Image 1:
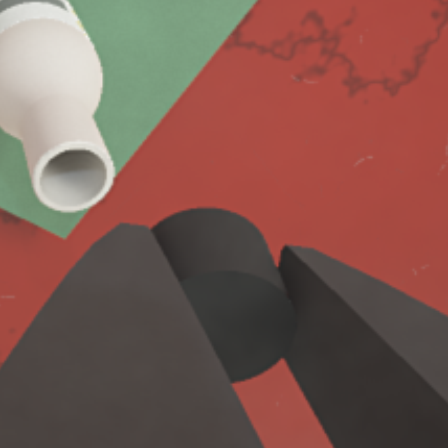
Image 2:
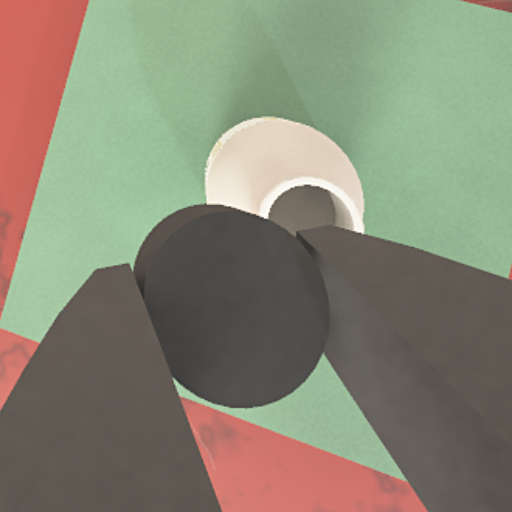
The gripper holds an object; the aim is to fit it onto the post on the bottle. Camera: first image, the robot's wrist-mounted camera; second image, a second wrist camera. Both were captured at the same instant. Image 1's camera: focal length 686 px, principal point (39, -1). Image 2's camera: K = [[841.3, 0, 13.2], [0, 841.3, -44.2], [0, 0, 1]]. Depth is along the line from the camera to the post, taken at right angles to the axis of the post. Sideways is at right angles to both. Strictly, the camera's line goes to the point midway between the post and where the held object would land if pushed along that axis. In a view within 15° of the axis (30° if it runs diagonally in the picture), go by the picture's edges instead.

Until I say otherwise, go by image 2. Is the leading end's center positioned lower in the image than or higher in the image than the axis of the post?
Lower

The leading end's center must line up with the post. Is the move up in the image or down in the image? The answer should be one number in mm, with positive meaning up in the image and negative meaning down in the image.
+4.5

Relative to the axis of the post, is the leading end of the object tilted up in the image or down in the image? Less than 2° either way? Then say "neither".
Down

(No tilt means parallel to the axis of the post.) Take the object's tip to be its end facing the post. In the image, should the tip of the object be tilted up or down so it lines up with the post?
up

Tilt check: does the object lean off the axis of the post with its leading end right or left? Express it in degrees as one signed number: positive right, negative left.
-10

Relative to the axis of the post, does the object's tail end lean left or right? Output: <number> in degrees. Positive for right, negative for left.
+10

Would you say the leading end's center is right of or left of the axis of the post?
Left

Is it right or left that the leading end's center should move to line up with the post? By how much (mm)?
Right, 15.3 mm
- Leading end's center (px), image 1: (201, 260)
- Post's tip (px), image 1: (73, 178)
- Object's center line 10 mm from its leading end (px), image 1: (214, 309)
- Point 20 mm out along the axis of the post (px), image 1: (98, 250)
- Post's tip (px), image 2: (310, 227)
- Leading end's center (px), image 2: (212, 287)
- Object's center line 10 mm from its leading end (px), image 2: (229, 301)
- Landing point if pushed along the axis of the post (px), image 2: (209, 254)
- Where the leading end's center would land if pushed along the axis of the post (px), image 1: (155, 173)
